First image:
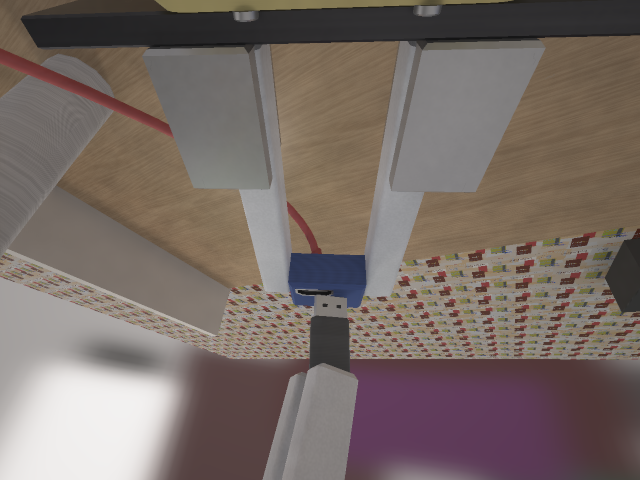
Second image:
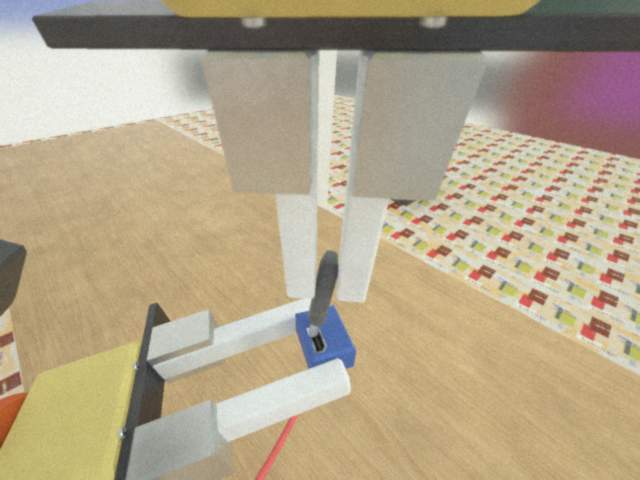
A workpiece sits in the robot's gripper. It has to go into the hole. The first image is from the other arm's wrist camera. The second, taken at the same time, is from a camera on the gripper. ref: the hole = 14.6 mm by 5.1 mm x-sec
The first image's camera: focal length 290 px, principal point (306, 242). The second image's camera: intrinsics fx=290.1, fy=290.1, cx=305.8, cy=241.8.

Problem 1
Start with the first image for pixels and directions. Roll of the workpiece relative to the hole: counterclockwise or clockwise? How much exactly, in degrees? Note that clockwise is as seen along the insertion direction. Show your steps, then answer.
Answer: Across its leading end, its midline runs from (314, 295) to (344, 298)
Matched to the hole, that would run from (313, 296) to (346, 297)
So it's rolled about 22° clockwise
Answer: Clockwise, 22°

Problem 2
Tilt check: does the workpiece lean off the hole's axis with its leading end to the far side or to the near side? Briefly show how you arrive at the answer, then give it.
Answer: If it were straight, the workpiece would be seen about 68° from end-on
It's seen about 78° from end-on
Its back end leans 78 - 68 = 10° to the far side, so its leading end points to the near side
Answer: Near side
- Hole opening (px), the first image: (314, 292)
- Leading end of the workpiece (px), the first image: (329, 296)
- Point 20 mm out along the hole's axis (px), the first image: (312, 339)
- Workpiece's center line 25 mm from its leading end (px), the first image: (329, 359)
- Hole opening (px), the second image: (317, 339)
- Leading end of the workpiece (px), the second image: (313, 327)
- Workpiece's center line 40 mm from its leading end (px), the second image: (328, 268)
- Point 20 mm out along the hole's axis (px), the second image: (318, 313)
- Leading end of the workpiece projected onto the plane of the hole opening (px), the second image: (313, 329)
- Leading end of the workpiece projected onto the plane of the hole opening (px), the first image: (330, 293)
